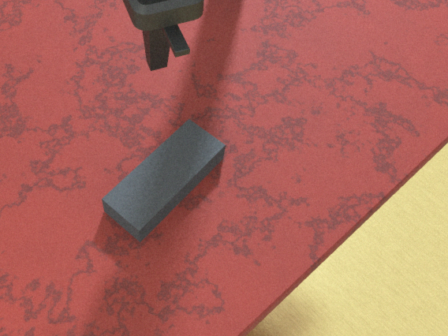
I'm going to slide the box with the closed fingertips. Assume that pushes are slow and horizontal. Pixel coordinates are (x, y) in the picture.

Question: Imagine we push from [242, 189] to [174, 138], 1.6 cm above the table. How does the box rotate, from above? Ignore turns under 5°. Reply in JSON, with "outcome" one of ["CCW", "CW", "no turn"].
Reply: {"outcome": "CCW"}
